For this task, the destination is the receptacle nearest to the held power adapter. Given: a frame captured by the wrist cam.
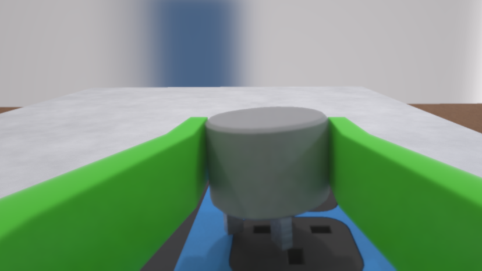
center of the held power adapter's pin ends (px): (271, 235)
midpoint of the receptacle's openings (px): (293, 243)
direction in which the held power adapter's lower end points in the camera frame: [0.05, 0.99, 0.15]
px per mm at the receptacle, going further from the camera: 1.6
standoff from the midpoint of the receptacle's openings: 2 mm
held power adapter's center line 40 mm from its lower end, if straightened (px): (272, 128)
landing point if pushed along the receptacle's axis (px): (271, 240)
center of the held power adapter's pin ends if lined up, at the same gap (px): (293, 238)
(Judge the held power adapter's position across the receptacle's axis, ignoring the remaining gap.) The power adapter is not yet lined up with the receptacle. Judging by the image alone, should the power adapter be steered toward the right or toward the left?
Toward the right
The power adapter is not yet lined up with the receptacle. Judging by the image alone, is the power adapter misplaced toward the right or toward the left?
Toward the left
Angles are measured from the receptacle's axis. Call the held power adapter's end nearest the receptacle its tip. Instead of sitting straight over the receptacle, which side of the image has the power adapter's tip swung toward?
Right
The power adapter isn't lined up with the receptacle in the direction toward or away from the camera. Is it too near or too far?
Too far
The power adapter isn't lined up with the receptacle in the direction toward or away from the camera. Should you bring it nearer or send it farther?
Nearer
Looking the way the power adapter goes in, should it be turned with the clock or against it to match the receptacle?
With it
